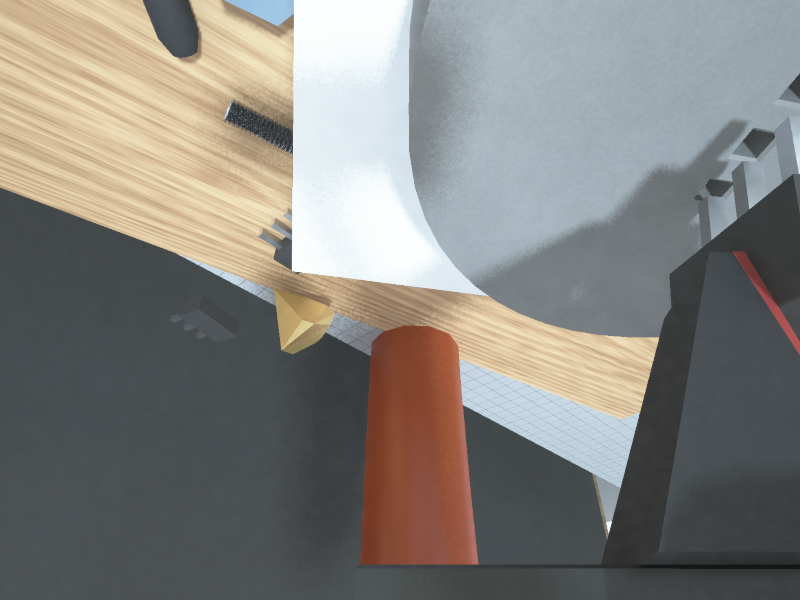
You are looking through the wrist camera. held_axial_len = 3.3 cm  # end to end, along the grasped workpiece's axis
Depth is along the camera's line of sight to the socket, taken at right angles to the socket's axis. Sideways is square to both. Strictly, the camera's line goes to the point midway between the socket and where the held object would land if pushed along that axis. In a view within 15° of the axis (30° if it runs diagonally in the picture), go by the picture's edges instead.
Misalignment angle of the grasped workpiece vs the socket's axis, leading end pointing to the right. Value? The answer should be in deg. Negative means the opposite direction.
18
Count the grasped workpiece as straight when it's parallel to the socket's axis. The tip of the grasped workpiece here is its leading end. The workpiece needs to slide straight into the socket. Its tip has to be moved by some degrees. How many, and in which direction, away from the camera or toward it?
7 degrees, away from the camera.
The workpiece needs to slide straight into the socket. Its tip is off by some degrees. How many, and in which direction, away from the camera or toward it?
7 degrees, toward the camera.
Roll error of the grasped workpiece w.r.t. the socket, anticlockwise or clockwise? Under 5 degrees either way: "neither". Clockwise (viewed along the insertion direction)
Anticlockwise
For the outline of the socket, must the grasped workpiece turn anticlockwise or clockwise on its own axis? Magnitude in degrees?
Clockwise, 11 degrees
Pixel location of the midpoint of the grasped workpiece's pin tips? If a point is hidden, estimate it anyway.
x=746, y=167
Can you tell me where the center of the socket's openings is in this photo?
x=755, y=146
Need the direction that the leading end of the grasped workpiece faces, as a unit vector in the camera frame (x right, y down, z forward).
[0.12, -0.93, 0.34]
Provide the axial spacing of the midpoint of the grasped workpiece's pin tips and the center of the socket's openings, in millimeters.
5.8 mm
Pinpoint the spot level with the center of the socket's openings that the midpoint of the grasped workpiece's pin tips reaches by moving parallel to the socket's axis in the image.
x=734, y=149
